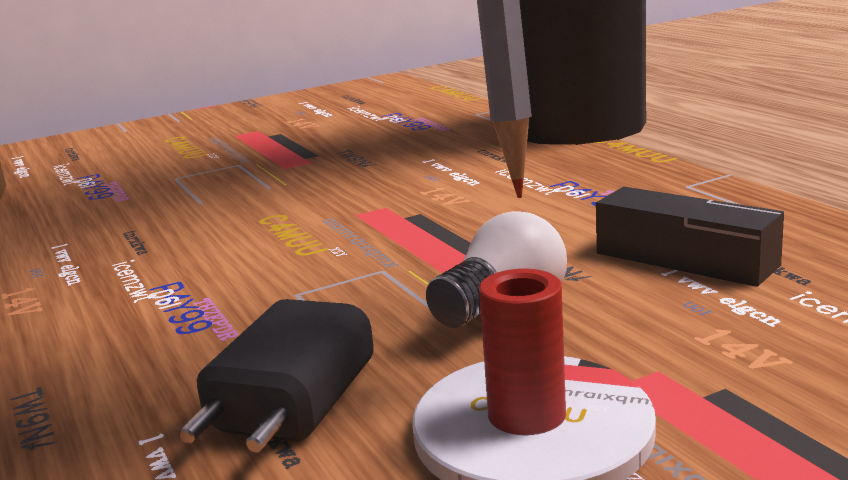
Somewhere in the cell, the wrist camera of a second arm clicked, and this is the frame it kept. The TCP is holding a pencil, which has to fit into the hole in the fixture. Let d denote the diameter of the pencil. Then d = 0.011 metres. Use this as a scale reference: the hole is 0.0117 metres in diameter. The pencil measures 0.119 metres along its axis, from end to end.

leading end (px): (519, 197)
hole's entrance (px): (520, 284)
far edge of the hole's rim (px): (519, 274)
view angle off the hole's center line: 66°
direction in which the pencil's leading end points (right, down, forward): [0.13, 0.97, 0.22]
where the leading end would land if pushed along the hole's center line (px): (522, 242)
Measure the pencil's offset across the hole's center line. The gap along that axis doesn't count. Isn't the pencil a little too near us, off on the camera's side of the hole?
No
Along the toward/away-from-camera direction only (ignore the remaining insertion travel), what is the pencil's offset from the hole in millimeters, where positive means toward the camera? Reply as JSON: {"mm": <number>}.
{"mm": -26.6}
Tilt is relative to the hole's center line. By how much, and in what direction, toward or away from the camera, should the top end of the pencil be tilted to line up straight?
8° toward the camera
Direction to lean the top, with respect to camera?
Toward the camera.
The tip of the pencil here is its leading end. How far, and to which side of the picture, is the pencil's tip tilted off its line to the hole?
3° to the right
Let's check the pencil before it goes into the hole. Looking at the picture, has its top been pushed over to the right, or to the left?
Left
